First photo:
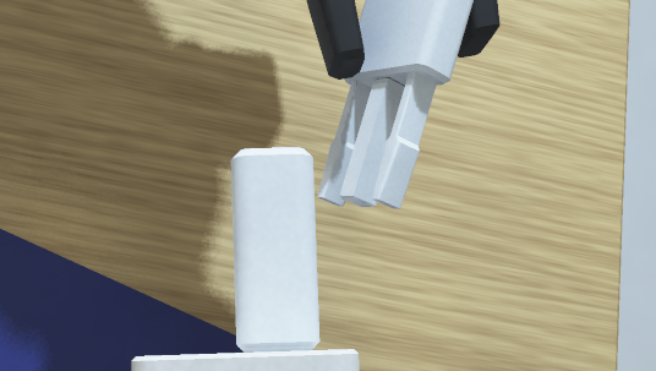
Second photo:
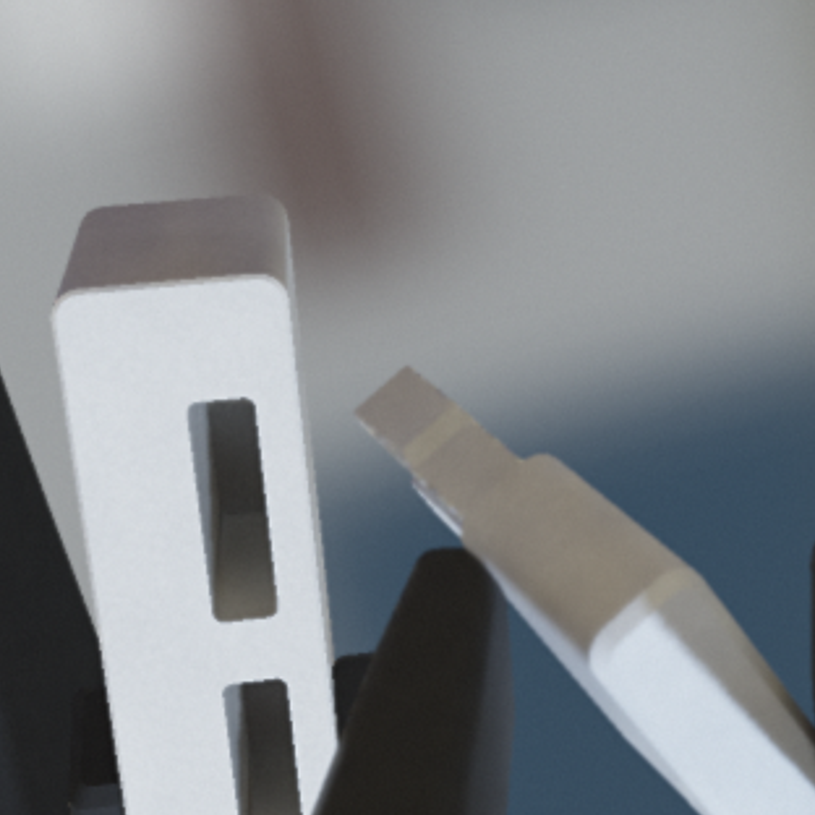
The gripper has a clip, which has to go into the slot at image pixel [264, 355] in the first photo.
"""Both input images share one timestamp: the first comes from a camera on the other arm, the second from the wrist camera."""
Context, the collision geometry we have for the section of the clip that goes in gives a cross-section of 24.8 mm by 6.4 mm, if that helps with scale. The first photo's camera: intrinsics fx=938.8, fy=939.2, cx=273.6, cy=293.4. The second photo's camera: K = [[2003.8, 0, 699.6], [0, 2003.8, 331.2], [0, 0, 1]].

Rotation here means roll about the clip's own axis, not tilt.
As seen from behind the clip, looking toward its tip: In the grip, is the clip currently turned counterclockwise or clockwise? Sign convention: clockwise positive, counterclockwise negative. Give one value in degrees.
-31
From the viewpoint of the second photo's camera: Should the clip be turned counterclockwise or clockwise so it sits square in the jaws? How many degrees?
clockwise, 31°
